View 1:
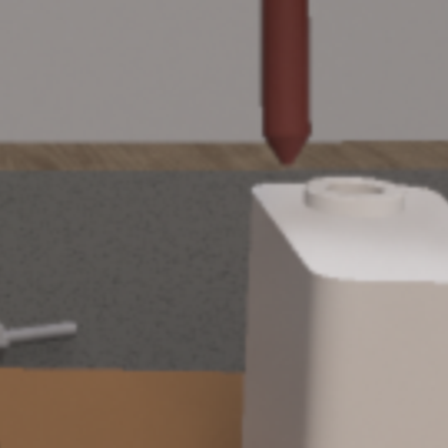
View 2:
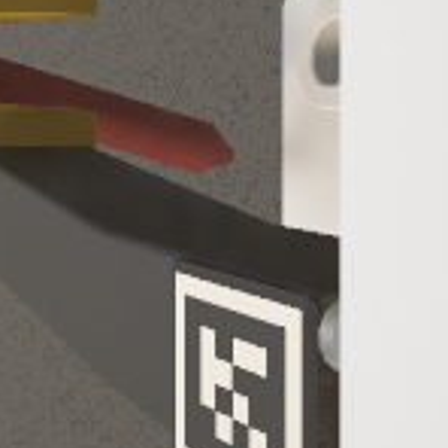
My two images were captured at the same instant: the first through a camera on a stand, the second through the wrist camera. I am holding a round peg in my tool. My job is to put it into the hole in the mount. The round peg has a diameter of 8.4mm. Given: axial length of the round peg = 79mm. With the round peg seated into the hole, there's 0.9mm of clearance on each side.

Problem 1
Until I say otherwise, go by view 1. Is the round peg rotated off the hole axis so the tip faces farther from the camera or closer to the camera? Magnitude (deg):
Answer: closer, 9.2°

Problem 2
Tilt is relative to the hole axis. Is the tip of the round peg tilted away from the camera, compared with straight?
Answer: No

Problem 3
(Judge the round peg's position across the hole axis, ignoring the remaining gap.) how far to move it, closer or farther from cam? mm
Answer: farther, 18 mm

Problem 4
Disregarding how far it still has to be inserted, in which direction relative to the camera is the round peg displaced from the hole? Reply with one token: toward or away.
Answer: toward

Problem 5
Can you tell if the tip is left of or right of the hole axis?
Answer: left

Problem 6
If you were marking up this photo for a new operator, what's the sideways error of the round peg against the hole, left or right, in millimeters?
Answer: Left, 12 mm

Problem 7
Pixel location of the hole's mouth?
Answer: (355, 187)

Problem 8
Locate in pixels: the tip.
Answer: (286, 164)

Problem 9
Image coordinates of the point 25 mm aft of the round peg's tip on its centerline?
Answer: (284, 15)

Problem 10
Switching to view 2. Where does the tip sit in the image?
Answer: (231, 156)

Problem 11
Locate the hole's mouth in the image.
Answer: (332, 51)

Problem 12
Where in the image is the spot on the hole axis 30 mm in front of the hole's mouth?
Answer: (149, 24)

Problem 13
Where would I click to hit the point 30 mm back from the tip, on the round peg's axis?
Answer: (57, 103)

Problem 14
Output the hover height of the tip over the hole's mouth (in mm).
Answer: 7 mm

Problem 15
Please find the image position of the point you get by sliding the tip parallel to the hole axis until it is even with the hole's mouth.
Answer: (270, 162)

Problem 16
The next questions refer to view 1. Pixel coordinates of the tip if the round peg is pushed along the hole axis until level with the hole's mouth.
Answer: (285, 205)

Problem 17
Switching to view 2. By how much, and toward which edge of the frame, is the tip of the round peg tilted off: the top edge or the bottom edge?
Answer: 9.0° toward the bottom edge

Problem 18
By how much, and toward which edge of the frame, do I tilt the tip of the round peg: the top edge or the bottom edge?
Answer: 9.0° toward the top edge
